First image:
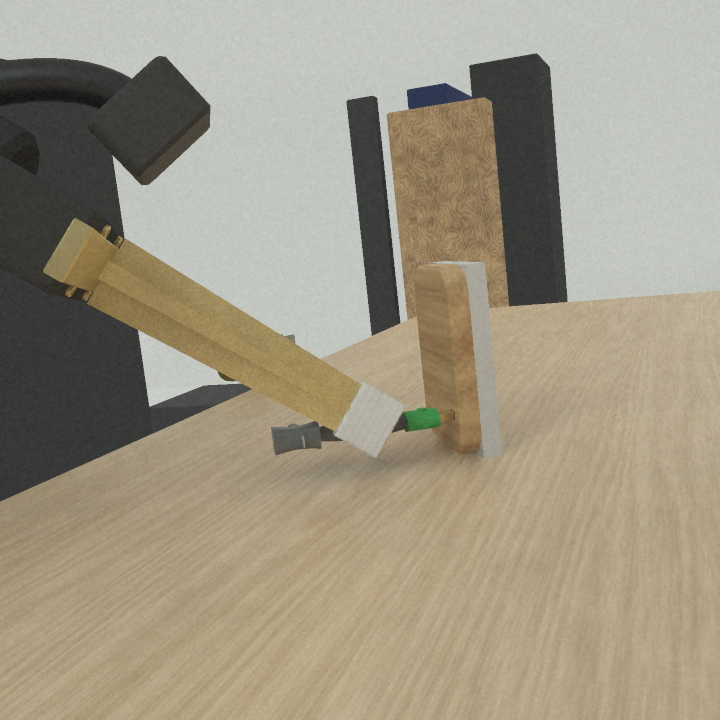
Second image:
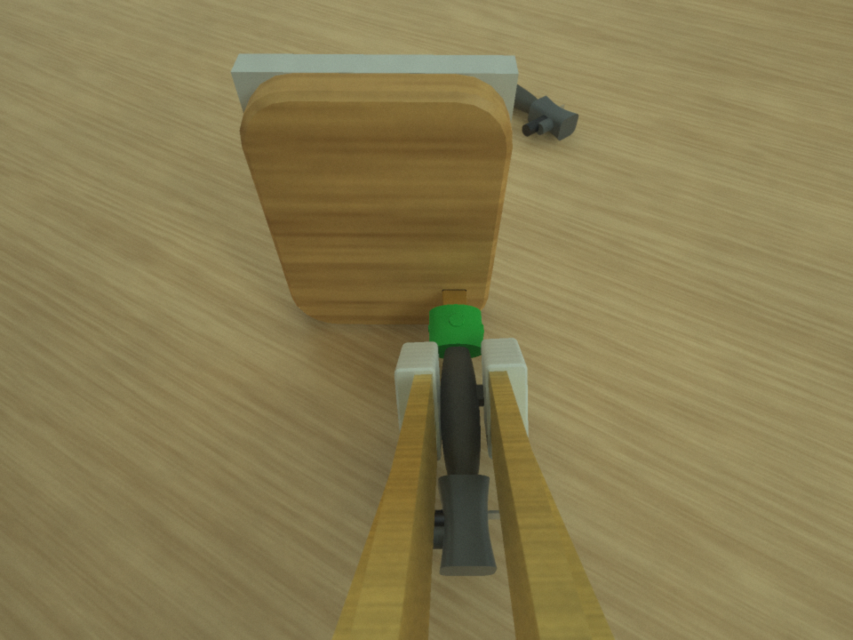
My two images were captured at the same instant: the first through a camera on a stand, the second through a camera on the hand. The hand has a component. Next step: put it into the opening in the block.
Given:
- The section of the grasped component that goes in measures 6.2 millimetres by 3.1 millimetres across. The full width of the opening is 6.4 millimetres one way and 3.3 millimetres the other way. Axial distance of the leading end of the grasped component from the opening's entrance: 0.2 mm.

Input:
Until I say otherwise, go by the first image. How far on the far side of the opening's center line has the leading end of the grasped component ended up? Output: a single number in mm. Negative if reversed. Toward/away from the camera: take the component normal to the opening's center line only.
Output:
0.0
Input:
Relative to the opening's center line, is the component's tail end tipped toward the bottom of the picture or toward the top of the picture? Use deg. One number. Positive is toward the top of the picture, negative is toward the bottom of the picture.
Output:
0
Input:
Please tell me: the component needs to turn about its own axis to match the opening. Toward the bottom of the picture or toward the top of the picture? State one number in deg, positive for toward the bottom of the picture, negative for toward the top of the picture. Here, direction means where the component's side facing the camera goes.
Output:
0
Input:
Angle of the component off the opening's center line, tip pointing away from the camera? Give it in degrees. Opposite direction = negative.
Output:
0
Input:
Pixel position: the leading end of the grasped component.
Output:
[452, 414]
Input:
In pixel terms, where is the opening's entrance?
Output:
[452, 414]
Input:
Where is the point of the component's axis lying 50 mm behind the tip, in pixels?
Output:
[317, 434]
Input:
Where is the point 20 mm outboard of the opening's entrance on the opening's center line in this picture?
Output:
[399, 422]
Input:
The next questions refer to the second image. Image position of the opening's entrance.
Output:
[454, 293]
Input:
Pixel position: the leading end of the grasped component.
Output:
[454, 293]
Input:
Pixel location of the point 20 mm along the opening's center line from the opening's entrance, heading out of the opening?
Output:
[456, 358]
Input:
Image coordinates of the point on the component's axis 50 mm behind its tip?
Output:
[463, 485]
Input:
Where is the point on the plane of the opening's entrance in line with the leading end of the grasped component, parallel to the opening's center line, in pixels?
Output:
[454, 293]
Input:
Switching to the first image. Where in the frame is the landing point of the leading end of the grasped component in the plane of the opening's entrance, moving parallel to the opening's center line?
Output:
[452, 414]
